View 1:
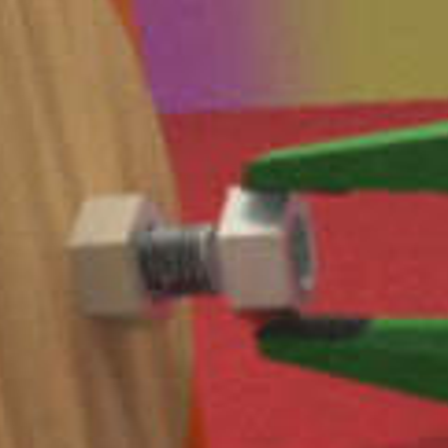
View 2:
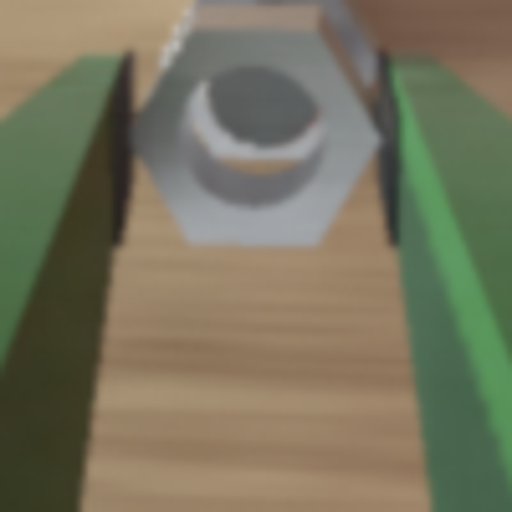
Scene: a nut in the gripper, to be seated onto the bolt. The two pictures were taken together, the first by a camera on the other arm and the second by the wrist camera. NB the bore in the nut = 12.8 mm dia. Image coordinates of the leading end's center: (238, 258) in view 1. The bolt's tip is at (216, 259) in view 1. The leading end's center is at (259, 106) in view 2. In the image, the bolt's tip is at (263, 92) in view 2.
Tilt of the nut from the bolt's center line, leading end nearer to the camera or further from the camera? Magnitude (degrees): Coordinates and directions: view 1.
0°
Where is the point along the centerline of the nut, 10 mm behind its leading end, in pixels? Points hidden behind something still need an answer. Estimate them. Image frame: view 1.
(299, 255)
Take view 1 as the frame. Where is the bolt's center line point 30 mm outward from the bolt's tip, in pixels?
(400, 249)
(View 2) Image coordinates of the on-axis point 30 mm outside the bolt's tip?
(239, 192)
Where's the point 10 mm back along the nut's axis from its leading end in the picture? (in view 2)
(252, 137)
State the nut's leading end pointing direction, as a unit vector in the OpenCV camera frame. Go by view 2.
[0.06, -0.12, 0.99]
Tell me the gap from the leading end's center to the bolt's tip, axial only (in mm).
3.8
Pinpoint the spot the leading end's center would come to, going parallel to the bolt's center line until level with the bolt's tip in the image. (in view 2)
(262, 95)
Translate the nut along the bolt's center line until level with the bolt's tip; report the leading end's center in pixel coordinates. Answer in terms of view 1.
(216, 259)
